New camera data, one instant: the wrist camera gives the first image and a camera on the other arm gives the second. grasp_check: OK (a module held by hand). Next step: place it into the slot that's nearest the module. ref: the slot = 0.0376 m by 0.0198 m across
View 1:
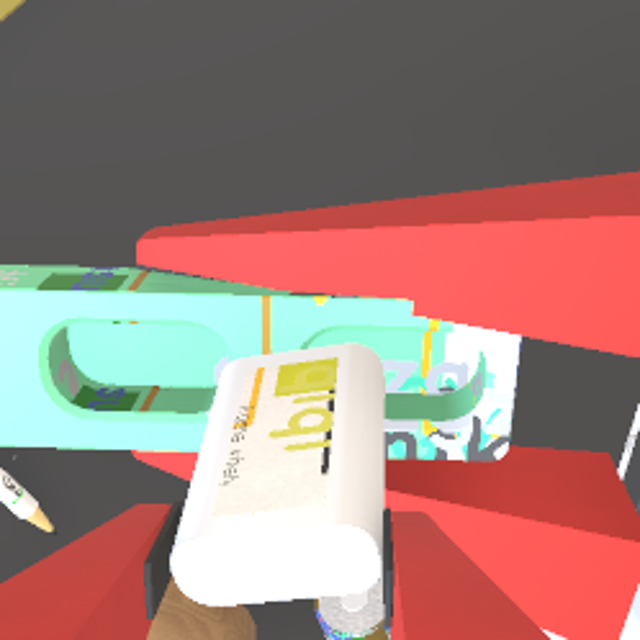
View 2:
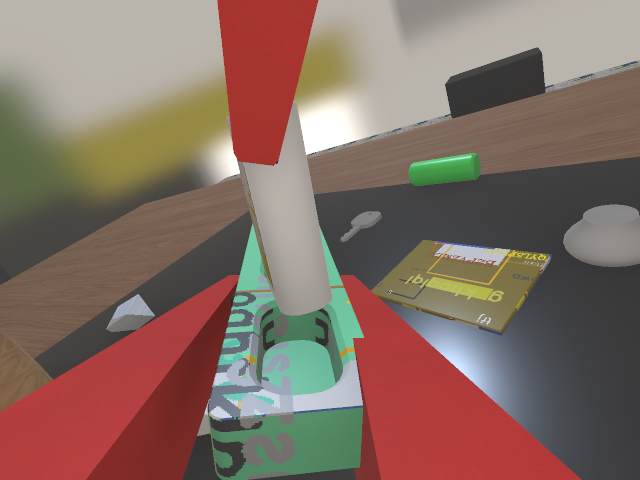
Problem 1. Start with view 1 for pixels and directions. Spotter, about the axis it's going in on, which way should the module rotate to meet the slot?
Clockwise
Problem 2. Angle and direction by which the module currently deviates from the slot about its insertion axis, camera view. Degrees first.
11° counterclockwise
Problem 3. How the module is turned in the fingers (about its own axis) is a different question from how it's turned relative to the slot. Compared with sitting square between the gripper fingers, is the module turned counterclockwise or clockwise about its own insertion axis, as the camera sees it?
Counterclockwise
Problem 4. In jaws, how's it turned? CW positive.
-11°
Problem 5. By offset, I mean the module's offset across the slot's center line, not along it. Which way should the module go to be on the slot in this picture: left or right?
right
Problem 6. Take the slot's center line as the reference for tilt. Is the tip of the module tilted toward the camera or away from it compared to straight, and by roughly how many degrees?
Toward the camera, 10°
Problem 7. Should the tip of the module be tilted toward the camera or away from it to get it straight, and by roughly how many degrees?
Away from the camera, 10°
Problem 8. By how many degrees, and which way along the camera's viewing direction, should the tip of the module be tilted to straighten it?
10° away from the camera
